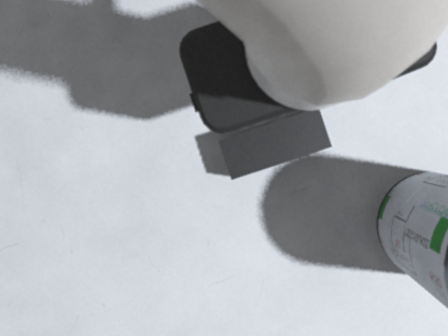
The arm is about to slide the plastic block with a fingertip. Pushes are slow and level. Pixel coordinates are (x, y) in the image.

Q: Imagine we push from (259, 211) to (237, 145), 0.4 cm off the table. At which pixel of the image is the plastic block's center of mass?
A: (274, 143)

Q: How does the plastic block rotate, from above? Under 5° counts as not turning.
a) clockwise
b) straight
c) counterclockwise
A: a
